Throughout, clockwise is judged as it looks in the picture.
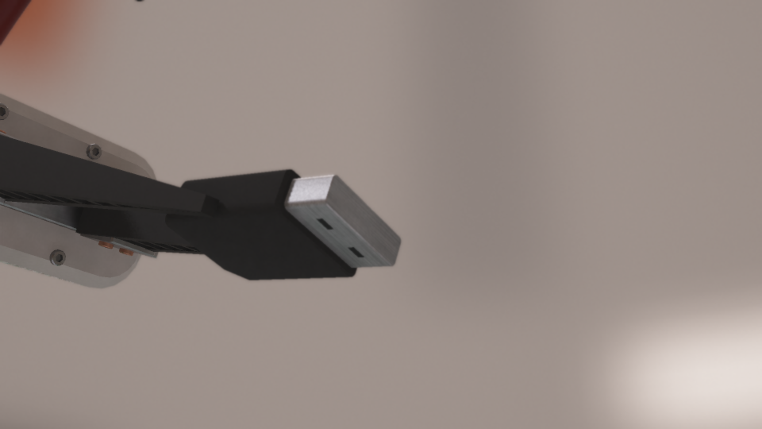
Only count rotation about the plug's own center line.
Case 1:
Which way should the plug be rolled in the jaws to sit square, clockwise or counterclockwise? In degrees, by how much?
Counterclockwise, 14 degrees

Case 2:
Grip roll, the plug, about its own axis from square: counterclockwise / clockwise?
Clockwise
